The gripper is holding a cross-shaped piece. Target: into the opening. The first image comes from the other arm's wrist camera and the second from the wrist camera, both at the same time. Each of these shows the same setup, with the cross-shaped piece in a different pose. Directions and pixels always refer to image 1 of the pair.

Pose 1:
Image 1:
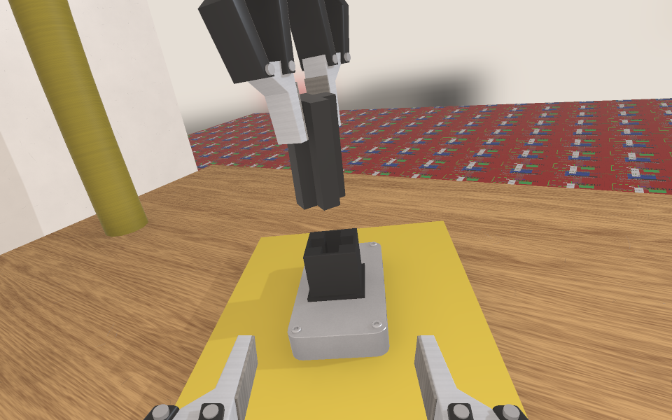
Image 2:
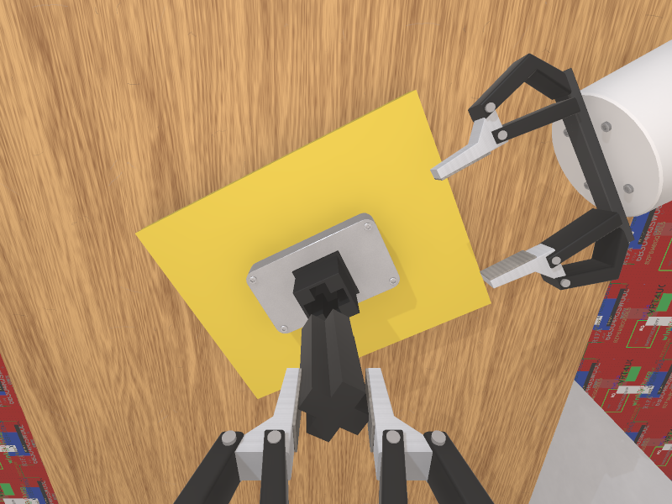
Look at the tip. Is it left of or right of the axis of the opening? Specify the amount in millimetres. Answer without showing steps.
2 mm left
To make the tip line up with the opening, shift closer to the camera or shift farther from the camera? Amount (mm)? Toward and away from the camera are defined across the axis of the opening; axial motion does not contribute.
1 mm closer
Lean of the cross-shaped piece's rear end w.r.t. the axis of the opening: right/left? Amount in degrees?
2° right
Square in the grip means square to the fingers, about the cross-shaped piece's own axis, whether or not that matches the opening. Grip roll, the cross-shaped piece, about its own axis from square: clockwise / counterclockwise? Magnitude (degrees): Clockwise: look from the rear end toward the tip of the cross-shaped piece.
31° clockwise
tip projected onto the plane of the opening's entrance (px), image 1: [328, 241]
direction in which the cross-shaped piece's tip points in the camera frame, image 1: [0.10, 0.88, 0.46]
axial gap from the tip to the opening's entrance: 28 mm

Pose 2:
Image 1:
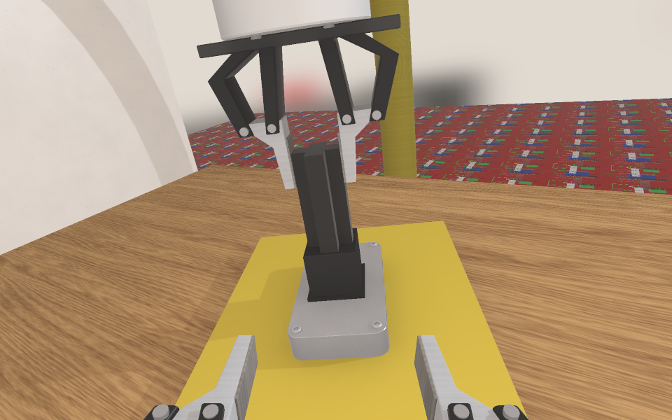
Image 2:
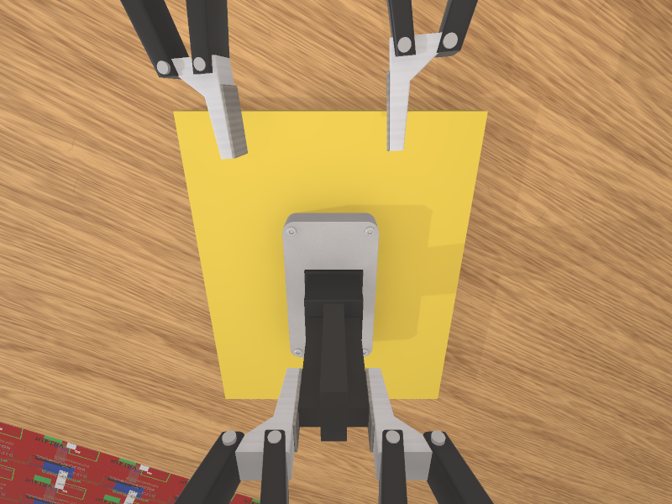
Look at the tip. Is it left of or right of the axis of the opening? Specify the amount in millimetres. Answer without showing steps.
0 mm
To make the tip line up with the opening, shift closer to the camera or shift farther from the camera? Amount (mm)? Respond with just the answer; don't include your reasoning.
0 mm
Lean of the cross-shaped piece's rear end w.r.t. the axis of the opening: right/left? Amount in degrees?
0°
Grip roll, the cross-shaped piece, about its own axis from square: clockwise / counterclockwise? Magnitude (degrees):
0°
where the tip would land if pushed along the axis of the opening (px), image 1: [331, 241]
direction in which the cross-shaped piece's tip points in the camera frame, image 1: [0.14, 0.90, 0.40]
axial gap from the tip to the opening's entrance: 0 mm

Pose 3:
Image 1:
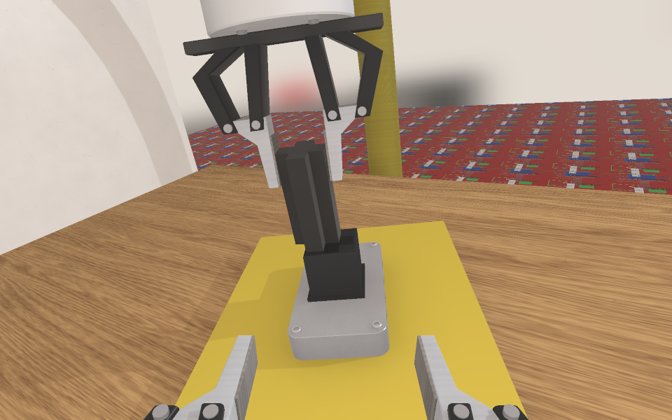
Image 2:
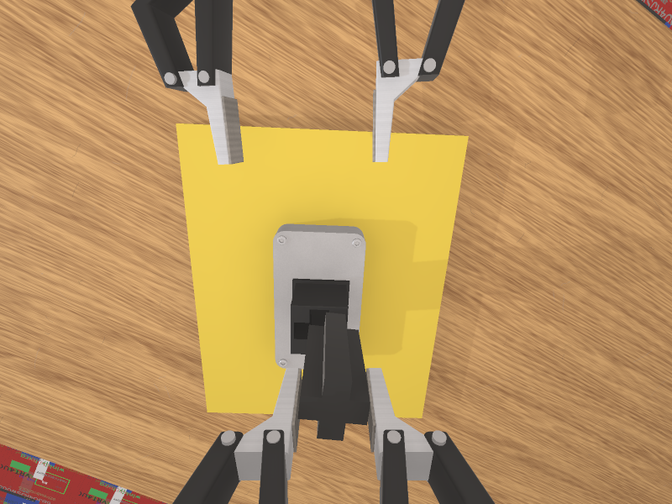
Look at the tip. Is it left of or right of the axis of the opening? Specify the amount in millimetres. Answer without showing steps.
7 mm left
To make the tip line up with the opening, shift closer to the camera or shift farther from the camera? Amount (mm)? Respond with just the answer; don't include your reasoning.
2 mm closer
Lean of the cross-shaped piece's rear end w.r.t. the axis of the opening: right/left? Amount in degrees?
1° left
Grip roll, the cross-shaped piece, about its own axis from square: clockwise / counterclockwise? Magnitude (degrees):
7° clockwise
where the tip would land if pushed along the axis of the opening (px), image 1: [319, 241]
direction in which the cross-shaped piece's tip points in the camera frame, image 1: [0.14, 0.86, 0.48]
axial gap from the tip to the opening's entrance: 2 mm
